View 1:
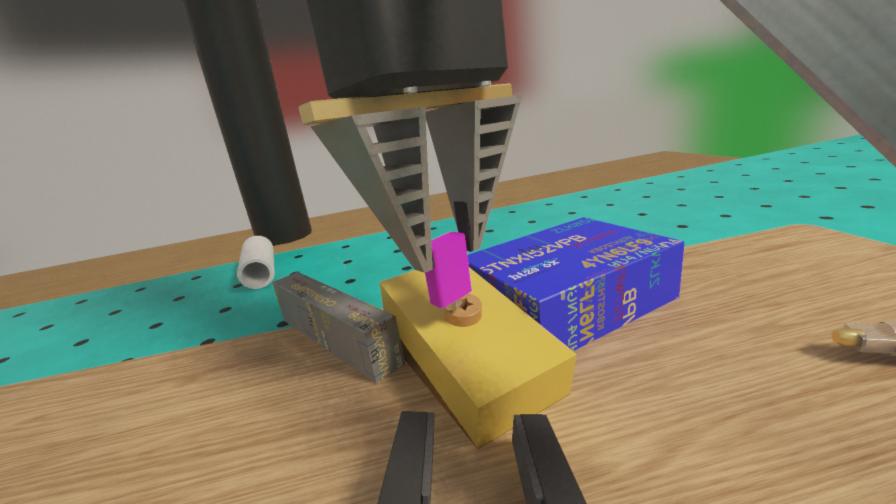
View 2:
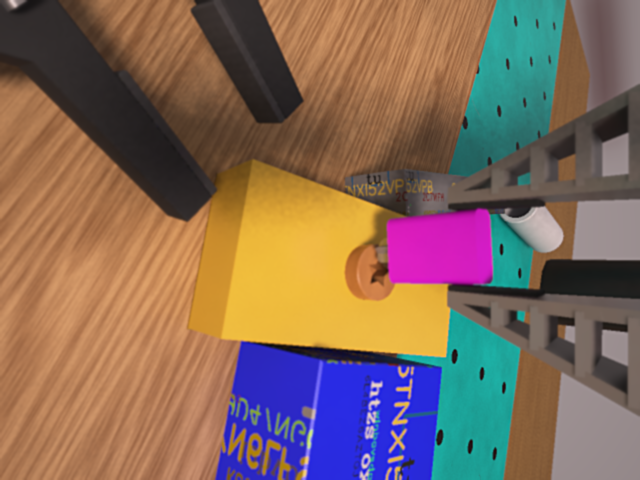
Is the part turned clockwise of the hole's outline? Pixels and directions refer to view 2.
No.
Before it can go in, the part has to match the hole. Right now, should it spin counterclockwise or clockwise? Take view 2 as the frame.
clockwise
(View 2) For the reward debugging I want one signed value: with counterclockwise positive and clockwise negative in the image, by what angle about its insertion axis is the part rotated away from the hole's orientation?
12°
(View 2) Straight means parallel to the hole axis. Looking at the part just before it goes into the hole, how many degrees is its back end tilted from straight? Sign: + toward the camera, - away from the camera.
-8°
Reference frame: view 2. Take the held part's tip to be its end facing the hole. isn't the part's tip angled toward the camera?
yes
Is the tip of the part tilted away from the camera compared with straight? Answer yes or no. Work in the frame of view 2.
no
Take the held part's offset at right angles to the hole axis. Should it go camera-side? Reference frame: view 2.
No.
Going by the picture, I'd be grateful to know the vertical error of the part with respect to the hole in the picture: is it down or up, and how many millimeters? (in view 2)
Up, 6.6 mm
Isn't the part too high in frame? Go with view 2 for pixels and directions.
Yes
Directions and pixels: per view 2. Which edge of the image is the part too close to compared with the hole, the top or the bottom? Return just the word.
top
